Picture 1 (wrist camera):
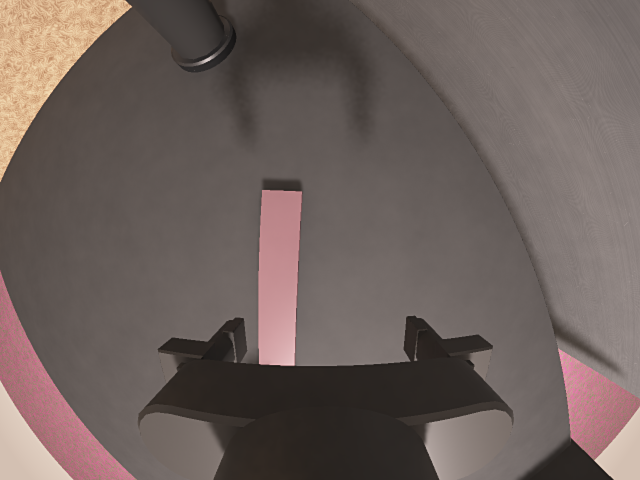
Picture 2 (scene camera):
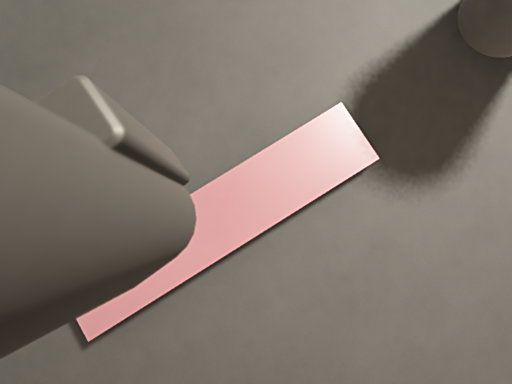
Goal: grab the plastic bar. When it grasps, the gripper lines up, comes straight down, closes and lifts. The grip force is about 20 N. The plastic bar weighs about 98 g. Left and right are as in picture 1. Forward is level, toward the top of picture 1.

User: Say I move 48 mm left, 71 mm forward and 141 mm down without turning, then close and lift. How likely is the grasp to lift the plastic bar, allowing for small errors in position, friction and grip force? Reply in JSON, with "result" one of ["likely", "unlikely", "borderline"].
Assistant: {"result": "likely"}

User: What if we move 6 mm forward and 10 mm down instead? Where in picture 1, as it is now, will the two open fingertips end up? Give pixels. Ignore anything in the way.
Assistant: (249, 320) and (401, 318)

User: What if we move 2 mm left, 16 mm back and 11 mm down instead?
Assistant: (249, 349) and (395, 348)

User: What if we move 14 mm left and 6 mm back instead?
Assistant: (226, 341) and (383, 343)

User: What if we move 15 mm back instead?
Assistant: (247, 355) and (402, 353)
